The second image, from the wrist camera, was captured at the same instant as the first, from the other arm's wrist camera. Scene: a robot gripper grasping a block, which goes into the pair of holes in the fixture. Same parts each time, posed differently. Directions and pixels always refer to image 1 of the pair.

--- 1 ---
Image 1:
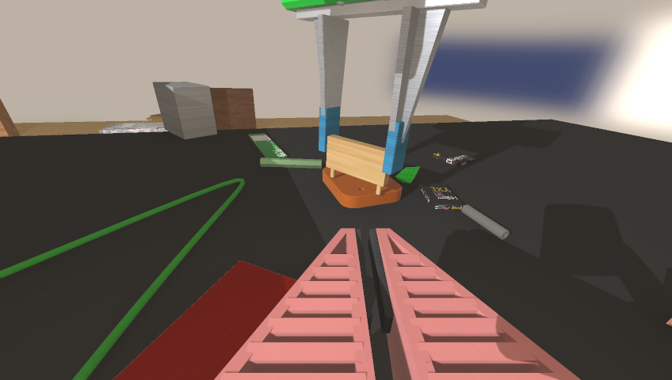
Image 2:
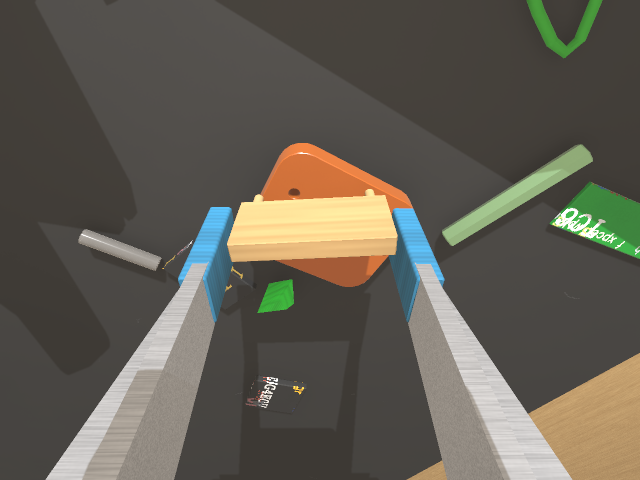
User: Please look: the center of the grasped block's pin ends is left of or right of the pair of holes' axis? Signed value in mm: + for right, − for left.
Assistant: 3.9

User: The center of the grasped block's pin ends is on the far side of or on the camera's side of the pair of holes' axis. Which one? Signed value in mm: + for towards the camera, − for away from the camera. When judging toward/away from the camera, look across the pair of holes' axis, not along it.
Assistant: 16.0

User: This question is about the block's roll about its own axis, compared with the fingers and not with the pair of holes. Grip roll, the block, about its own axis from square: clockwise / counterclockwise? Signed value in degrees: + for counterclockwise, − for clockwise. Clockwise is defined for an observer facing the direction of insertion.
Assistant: 4

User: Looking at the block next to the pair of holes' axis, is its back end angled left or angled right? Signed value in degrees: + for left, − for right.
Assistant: -1

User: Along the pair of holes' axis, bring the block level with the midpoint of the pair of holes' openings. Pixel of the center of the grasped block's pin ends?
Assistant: [354, 185]

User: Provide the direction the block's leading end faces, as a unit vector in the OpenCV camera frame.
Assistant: [-0.06, 0.88, 0.47]

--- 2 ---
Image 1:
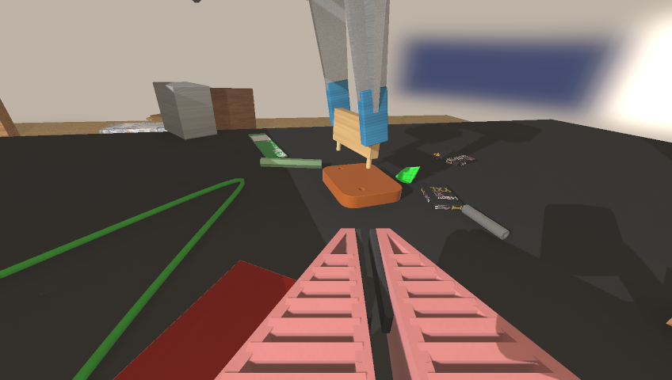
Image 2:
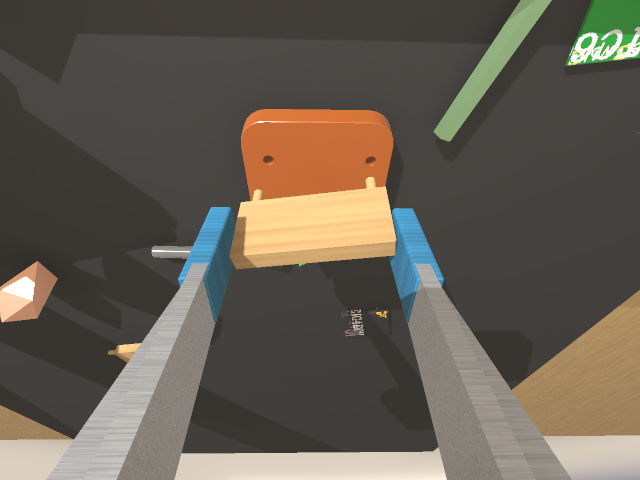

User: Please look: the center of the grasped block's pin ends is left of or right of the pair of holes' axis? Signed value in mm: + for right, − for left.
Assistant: 0.1

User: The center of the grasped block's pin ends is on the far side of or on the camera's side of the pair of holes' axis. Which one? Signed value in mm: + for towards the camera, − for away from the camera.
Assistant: 3.1

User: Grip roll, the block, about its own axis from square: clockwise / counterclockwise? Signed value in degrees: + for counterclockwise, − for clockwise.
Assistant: 9

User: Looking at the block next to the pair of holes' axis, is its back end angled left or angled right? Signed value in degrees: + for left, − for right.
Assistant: 0

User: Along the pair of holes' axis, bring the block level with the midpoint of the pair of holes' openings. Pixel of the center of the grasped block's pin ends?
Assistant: [350, 179]

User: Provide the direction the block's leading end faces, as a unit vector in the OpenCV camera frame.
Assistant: [-0.06, 0.88, 0.47]

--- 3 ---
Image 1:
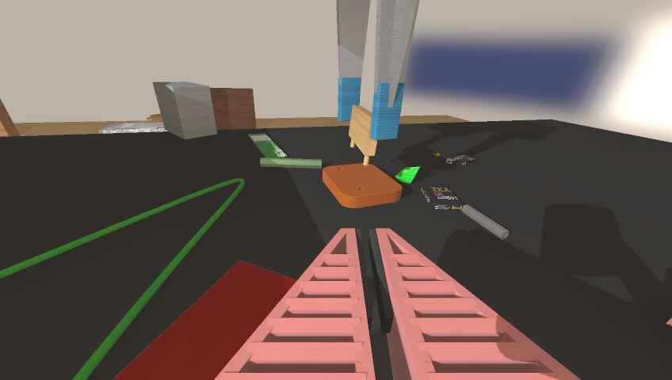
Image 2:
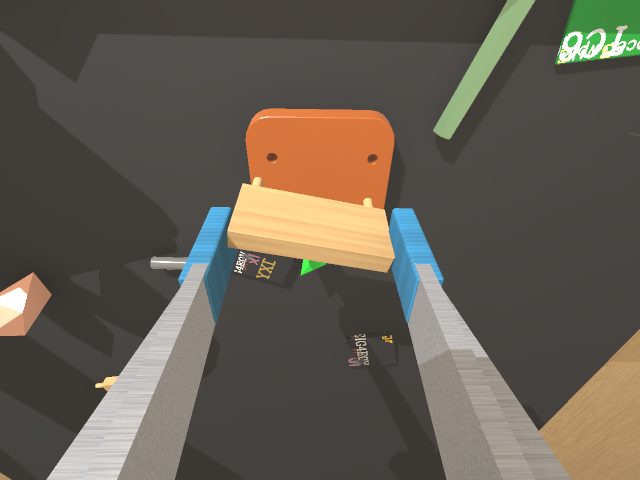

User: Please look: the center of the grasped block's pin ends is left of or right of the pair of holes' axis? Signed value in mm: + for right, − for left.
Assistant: 5.2

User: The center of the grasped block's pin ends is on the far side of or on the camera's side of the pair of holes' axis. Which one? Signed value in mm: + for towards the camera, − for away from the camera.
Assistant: 1.6

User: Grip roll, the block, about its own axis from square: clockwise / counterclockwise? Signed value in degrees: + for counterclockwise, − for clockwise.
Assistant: -11

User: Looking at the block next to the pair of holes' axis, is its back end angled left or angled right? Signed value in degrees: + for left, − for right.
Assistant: -3

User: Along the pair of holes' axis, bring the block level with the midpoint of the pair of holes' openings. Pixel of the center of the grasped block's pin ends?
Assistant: [355, 179]

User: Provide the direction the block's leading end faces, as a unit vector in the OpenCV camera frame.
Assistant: [-0.11, 0.89, 0.45]

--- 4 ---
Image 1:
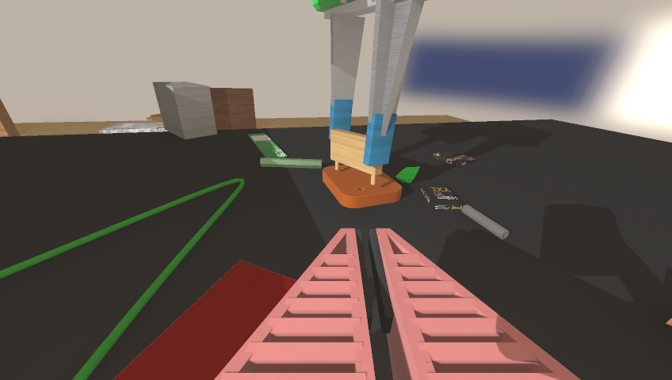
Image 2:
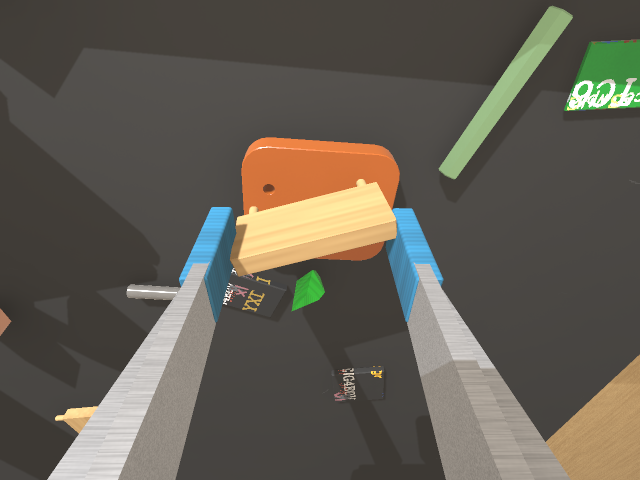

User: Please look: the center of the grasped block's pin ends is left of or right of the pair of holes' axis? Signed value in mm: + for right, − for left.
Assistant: 2.9

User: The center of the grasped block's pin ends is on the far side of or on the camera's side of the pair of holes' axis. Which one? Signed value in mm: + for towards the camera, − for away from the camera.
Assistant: 6.5

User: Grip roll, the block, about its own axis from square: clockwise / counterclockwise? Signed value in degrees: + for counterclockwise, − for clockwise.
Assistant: 14

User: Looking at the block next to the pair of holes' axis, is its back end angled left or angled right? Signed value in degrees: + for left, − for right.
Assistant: 3

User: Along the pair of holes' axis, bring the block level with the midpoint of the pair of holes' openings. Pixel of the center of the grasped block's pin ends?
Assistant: [353, 181]

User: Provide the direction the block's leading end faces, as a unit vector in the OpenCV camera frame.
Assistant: [0.00, 0.91, 0.41]
